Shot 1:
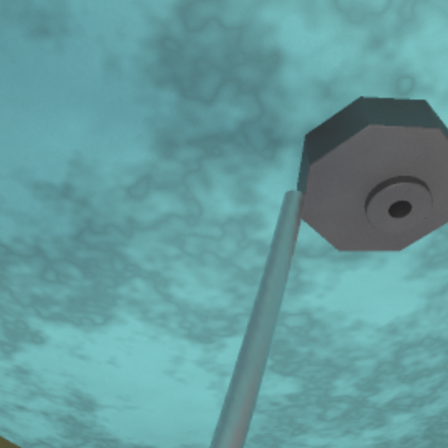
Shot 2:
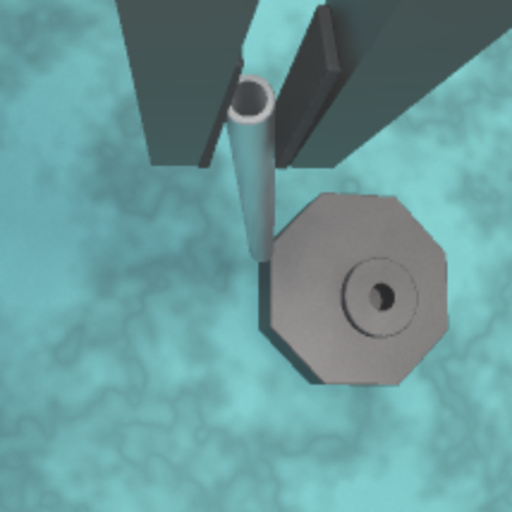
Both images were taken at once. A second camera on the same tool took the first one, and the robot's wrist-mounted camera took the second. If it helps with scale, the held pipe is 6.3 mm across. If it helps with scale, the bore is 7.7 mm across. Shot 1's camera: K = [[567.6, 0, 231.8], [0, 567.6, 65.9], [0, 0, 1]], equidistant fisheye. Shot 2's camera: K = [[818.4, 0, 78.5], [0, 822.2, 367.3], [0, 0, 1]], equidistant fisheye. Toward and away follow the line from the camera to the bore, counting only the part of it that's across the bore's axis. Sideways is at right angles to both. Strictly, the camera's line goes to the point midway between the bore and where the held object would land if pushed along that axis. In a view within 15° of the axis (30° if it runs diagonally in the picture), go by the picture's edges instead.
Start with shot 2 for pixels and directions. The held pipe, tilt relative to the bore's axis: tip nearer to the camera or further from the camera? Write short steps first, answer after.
Tip at (261, 250)
50 mm back along its center line: (258, 210)
If it were straight, that would be at (315, 212)
The difference has a component of 49.9 px nearer to the camera
At about 4.93 px/mm, that's 49.9 / 4.93 = 10.1 mm
Its rear end leans asin(10.1 / 50) = 12° that way, so its tip points further from the camera
Answer: further
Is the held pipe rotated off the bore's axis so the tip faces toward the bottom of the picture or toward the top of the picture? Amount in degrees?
down, 5°
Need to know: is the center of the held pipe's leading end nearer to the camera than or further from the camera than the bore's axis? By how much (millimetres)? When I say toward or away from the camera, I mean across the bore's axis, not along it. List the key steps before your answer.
Shot 2: tip at (261, 250), bore at (382, 297)
Shot 1: tip at (294, 198), bore at (400, 209)
Let g be the gap along the axis, d the offset away from shot 2's camera, and s the offset downward in shot 2
s ≈ -23.1 mm
In shot 2 it looks -26.4 mm out along the axis: 0.36 g + 0.92 d + 0.13 s = -26.4
In shot 1 it looks -11.6 mm out along the axis: 0.71 g + 0.04 d + 0.7 s = -11.6
Solving: g = 8.0 mm, d = -28.6 mm
Answer: nearer, 28.6 mm
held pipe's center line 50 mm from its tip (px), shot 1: (256, 343)
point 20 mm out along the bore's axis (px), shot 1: (413, 256)
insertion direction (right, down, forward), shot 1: [0.02, -0.48, 0.88]
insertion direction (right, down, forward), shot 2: [0.01, 0.01, 1.00]
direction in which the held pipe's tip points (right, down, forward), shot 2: [0.23, 0.01, 0.97]
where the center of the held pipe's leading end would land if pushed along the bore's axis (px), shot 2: (255, 254)
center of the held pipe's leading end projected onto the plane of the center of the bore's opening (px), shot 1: (292, 180)
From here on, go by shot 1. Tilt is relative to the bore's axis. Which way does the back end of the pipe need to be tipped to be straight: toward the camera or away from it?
The back end needs to be tipped away from the camera.
